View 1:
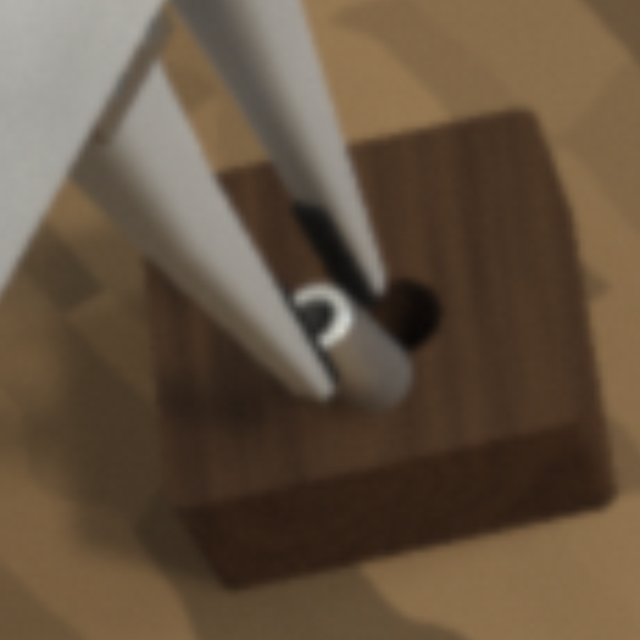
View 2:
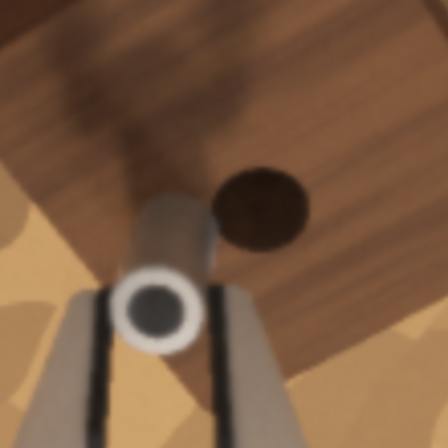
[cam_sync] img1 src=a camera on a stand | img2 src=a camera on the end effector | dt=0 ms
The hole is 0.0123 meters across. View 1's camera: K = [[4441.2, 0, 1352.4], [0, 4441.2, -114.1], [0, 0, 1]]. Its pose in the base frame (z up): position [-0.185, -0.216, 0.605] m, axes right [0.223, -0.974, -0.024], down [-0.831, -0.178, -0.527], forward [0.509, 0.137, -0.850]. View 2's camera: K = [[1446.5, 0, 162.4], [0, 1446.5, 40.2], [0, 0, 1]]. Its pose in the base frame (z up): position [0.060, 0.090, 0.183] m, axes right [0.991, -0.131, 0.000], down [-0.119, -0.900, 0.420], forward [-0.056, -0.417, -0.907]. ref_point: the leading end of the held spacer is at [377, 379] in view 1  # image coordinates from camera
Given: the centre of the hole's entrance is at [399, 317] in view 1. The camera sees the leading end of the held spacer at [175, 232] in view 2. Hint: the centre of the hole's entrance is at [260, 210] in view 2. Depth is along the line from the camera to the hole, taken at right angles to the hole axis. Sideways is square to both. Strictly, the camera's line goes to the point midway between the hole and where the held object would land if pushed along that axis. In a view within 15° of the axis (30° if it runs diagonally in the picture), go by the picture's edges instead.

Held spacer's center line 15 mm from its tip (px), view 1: [334, 338]
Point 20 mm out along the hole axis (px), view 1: [369, 253]
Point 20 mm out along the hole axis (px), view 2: [271, 305]
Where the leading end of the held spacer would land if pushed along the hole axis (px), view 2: [175, 226]
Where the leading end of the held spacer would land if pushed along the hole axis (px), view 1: [379, 383]
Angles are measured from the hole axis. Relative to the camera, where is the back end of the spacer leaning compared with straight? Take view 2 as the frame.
Toward the camera
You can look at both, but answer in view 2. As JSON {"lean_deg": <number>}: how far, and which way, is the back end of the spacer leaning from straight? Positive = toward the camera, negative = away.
{"lean_deg": 9.8}
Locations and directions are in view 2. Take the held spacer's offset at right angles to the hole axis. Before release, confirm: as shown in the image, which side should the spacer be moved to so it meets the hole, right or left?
Right
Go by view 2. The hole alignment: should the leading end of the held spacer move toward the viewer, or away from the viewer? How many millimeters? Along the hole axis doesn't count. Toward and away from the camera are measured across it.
1.5 mm toward
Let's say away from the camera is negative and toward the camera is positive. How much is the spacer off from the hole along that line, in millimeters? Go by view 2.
-1.5 mm
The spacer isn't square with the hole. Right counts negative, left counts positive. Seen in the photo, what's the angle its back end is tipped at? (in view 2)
5.3°
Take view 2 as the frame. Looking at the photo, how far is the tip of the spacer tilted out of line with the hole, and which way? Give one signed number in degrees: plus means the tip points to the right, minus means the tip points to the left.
5.3°
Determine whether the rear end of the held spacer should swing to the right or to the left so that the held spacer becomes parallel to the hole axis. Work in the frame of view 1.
Right
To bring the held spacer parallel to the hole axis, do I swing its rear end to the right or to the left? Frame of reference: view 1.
Right
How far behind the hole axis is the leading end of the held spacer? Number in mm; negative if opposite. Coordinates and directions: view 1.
-8.6
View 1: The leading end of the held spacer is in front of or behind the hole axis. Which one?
In front
